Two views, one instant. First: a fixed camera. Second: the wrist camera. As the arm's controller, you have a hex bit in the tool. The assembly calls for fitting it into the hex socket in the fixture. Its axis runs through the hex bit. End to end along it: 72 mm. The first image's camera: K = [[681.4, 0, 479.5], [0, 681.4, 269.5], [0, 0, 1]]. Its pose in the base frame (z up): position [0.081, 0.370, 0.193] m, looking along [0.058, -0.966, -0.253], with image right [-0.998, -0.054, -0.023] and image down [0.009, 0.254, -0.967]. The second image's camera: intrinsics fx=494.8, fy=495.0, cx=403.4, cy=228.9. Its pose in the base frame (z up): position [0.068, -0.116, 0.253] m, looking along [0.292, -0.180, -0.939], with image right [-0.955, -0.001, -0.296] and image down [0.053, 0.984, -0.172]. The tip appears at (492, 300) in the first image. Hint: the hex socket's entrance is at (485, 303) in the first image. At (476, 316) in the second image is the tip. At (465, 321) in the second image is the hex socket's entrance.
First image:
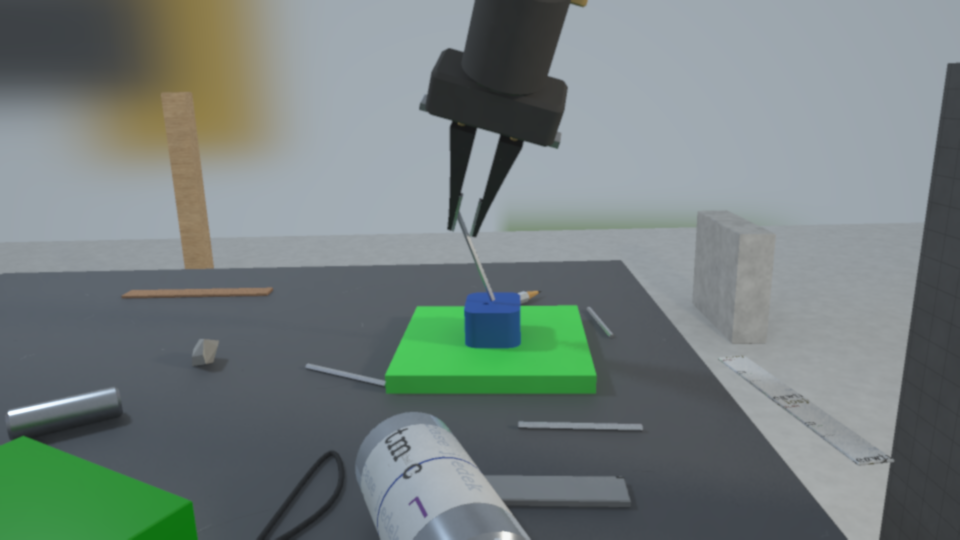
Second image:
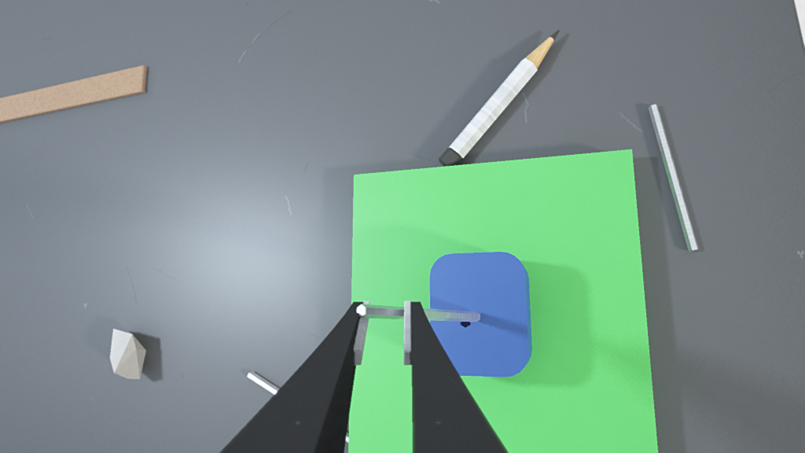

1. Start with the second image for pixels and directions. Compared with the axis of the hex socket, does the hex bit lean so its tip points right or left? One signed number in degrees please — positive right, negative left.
+20
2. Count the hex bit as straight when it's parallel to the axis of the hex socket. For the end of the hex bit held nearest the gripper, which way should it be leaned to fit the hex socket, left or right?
right
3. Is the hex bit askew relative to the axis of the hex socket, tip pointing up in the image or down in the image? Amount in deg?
Down, 1 degree
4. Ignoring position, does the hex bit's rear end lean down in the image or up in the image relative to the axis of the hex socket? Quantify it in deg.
Up, 1 degree
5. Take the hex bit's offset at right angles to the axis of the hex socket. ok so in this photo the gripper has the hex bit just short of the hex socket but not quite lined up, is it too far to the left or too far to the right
too far to the right
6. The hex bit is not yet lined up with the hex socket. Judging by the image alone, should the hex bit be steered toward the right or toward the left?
Toward the left
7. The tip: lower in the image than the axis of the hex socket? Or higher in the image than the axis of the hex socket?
Higher
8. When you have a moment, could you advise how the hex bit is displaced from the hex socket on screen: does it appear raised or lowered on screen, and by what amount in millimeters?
Raised, 2.0 mm
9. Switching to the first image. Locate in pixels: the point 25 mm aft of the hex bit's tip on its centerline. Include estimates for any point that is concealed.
(480, 270)
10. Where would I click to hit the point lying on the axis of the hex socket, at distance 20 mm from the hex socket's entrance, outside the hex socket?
(485, 277)
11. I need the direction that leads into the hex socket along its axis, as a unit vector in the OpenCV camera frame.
[0.02, 0.97, 0.25]
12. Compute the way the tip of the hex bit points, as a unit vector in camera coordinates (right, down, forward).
[0.37, 0.91, 0.20]
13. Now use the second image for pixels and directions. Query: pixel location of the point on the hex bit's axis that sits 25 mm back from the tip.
(444, 315)
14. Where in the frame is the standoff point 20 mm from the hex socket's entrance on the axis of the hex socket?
(456, 321)
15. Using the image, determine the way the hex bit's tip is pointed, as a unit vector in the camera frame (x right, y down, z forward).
[0.61, 0.16, 0.78]
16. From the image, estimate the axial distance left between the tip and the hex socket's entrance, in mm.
1.9 mm
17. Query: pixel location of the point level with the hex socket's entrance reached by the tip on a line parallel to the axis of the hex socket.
(477, 316)
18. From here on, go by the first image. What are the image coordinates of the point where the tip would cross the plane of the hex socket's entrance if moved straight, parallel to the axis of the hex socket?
(492, 302)
